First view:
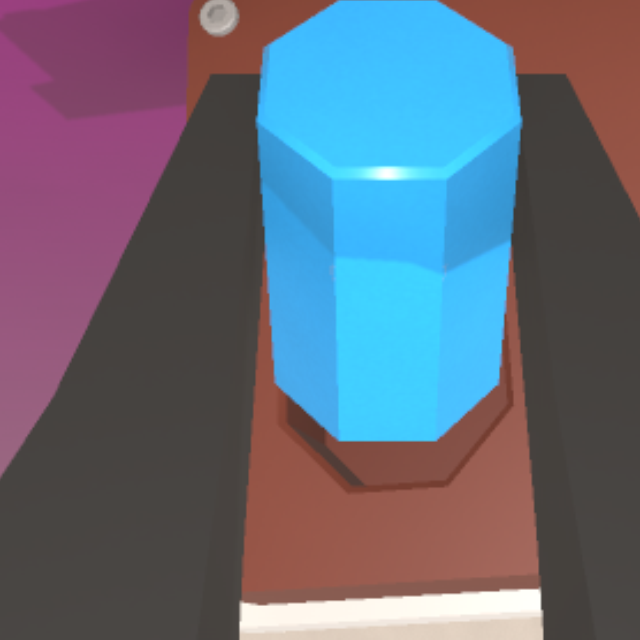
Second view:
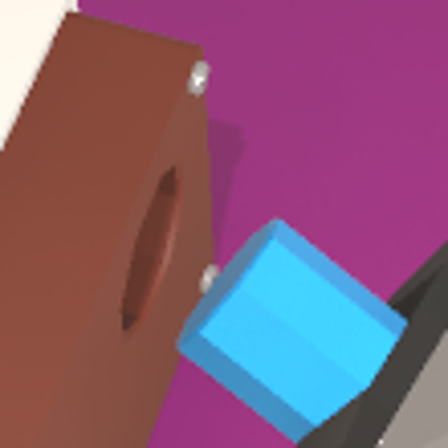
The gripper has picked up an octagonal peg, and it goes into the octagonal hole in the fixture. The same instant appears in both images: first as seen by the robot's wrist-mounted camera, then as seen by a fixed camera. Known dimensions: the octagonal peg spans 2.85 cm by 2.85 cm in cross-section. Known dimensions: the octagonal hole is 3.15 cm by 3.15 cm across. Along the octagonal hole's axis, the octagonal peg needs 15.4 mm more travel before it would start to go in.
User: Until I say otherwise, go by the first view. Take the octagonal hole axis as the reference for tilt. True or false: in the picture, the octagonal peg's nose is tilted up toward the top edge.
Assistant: False

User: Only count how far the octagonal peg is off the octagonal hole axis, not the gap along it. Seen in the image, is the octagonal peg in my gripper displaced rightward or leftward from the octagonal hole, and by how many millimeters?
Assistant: Rightward, 2.5 mm

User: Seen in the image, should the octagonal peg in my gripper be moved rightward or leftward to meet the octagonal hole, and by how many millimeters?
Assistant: Leftward, 2.5 mm

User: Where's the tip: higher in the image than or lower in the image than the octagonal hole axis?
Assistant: Lower

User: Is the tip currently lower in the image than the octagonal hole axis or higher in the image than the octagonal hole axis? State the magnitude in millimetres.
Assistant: 1.1 mm lower

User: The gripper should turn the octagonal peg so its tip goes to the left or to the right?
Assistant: So the tip goes to the right.

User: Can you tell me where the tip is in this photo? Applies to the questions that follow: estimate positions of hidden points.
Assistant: (386, 348)

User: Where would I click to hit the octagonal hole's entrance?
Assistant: (391, 363)

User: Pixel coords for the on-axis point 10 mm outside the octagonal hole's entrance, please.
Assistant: (376, 349)

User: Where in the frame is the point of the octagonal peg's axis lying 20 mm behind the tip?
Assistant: (387, 247)

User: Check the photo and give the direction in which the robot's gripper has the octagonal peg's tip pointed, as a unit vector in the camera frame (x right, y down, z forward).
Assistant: [0.00, 0.79, 0.61]

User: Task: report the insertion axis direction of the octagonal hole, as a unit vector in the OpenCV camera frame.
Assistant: [0.22, 0.45, 0.87]

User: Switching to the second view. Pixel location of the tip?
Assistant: (225, 280)

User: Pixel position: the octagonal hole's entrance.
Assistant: (153, 250)

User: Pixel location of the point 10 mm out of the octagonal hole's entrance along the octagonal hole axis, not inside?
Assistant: (203, 264)

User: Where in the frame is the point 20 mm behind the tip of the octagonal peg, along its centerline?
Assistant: (307, 346)

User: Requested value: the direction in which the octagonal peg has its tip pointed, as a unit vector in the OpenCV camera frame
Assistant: [-0.78, -0.63, -0.04]

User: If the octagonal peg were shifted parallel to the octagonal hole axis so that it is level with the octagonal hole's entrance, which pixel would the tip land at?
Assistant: (148, 258)

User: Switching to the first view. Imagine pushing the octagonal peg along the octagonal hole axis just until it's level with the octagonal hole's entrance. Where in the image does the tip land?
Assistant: (409, 371)

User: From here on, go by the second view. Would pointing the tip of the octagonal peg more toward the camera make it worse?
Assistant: Yes

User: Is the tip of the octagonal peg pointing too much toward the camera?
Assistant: Yes
